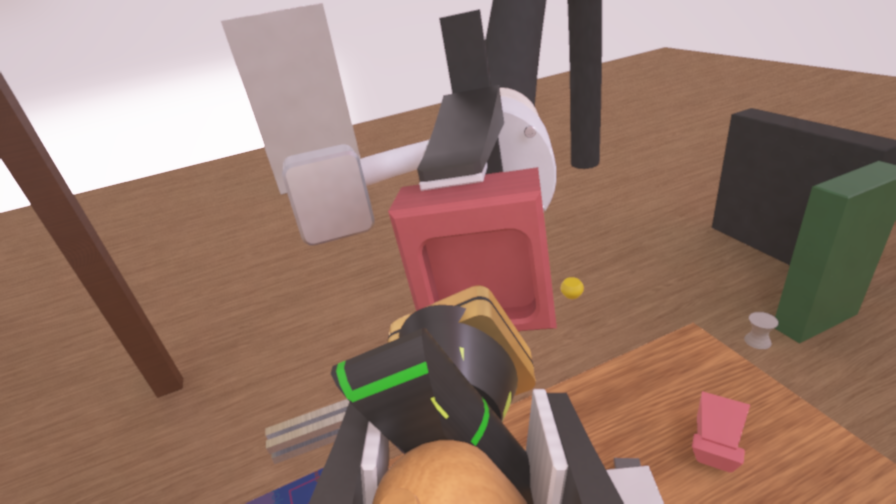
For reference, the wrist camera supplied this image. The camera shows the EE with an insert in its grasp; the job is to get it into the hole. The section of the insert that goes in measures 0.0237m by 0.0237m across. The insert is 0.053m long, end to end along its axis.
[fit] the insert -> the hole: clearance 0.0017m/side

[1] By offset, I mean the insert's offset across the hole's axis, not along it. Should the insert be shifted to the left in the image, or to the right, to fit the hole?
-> It should be shifted to the right.
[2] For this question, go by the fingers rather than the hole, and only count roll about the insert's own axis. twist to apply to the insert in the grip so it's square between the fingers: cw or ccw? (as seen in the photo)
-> cw
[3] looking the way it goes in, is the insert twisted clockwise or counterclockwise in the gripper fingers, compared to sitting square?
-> counterclockwise
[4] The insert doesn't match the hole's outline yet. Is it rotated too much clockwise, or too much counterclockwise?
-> It's rotated too much counterclockwise.
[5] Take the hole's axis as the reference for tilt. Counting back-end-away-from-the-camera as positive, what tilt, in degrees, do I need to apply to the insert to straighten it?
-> -4.3 degrees
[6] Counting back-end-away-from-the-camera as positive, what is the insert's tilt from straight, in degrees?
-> 4.3 degrees
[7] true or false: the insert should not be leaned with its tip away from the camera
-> false
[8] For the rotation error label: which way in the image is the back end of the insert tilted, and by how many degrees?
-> Right, 6.2°
